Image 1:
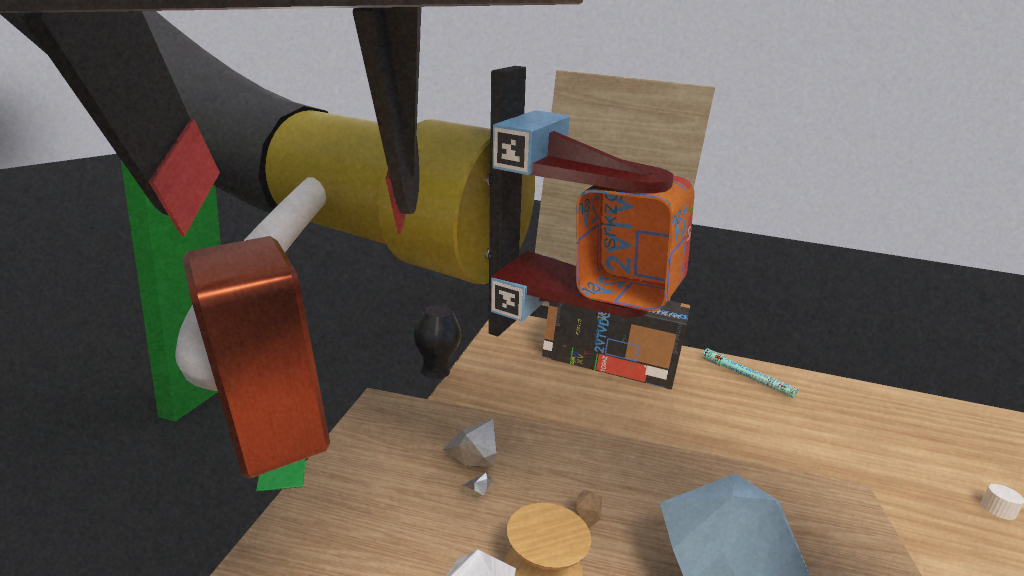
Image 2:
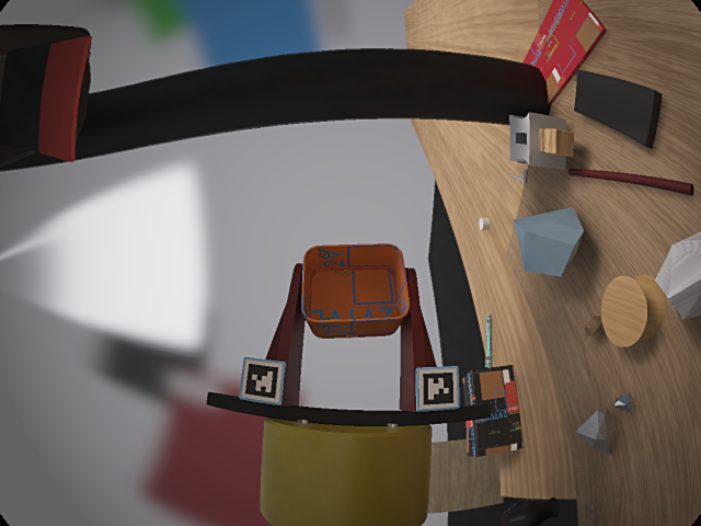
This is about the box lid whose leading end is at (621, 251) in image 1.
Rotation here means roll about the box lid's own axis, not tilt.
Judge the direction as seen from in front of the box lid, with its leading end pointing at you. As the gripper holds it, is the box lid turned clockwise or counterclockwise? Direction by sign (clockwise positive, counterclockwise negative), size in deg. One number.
-5
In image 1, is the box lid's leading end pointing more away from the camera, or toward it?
toward
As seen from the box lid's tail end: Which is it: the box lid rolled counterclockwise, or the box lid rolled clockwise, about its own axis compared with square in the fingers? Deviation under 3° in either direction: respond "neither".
clockwise
